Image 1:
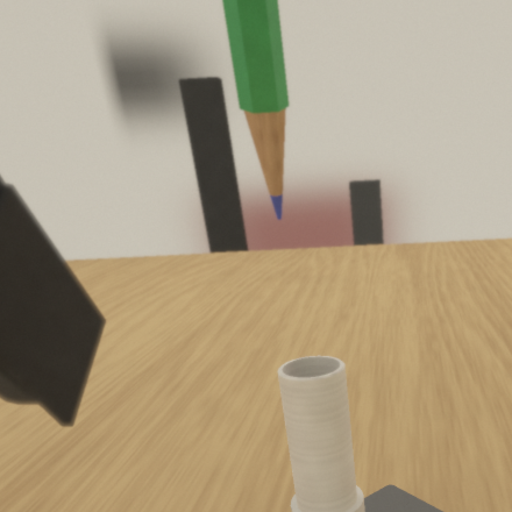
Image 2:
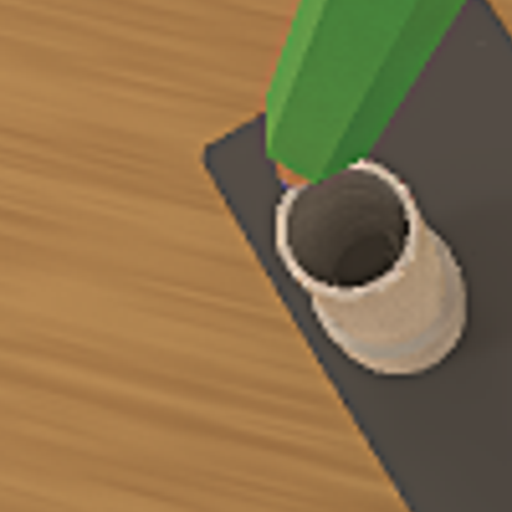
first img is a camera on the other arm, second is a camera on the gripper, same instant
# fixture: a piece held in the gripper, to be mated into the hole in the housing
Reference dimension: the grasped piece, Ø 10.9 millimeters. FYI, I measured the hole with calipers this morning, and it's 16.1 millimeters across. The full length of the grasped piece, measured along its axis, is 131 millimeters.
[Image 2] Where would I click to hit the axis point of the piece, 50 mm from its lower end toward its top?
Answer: (351, 54)
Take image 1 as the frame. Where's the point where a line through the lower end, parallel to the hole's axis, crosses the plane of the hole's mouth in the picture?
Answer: (298, 366)
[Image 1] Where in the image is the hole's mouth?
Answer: (311, 366)
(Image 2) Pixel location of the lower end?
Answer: (288, 184)
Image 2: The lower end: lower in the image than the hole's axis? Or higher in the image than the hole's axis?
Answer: lower
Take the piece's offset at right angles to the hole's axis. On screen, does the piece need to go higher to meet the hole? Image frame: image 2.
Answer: Yes
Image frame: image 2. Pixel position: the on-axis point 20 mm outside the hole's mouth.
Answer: (325, 193)
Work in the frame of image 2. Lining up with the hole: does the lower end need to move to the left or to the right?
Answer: right
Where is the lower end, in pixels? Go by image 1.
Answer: (279, 218)
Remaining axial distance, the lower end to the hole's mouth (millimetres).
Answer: 39.5 mm
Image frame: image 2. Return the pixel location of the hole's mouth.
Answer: (346, 227)
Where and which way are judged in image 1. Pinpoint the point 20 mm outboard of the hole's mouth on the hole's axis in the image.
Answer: (302, 295)
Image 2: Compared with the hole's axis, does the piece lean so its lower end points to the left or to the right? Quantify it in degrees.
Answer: left, 15°
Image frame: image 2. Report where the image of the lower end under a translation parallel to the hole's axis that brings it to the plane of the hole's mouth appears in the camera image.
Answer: (337, 253)
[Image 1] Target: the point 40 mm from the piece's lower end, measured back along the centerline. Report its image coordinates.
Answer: (253, 27)
